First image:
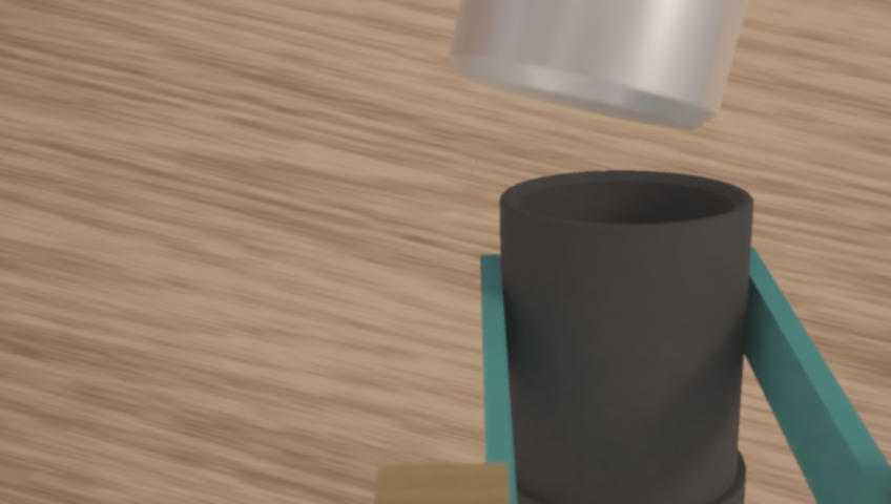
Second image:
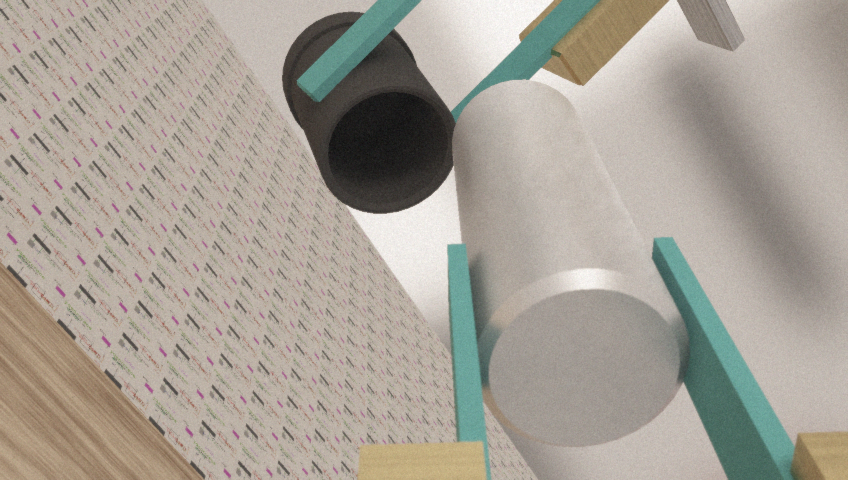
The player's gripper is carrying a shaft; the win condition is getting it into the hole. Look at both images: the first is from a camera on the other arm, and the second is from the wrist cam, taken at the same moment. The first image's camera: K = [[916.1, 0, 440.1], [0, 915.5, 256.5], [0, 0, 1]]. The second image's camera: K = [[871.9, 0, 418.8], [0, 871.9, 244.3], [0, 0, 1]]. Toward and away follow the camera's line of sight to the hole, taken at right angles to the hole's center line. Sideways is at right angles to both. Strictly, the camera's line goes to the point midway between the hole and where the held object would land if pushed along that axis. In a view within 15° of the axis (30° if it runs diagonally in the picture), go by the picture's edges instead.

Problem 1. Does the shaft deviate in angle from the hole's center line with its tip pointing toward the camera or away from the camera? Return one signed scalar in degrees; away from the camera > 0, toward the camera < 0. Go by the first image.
-11
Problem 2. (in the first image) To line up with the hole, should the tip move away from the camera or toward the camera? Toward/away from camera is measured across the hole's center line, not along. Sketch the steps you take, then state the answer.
The first image: tip at (576, 103), hole at (623, 194)
The second image: tip at (516, 140), hole at (390, 152)
Let g be the gap along the axis, d the offset away from the first image's camera, and s the offset to the right in the first image
s ≈ -6.4 mm
In the first image it looks 10.6 mm out along the axis: 0.97 g + 0.23 d + 0.01 s = 10.6
In the second image it looks 28.4 mm across the axis (right is positive): -1.0 d - 0.07 s = 28.4
Solving: g = 17.6 mm, d = -28.0 mm
Answer: away
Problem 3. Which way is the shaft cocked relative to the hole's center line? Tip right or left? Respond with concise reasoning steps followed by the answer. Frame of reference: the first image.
Tip at (576, 103)
10 mm back along its center line: (597, 18)
If it were straight, that would be at (576, 15)
The difference has a component of 20.0 px right
At about 8.79 px/mm, that's 20.0 / 8.79 = 2.3 mm
Its back end leans asin(2.3 / 10) = 13° that way, so its tip points left
Answer: left
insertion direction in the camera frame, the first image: [0.03, 0.96, 0.29]
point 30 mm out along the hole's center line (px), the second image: (422, 210)
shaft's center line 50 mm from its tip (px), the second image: (543, 231)
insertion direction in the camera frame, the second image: [-0.28, -0.53, 0.80]
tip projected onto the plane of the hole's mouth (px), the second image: (492, 111)
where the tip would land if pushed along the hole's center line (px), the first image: (574, 245)
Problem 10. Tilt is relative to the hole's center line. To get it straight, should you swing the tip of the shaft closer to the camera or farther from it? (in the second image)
closer
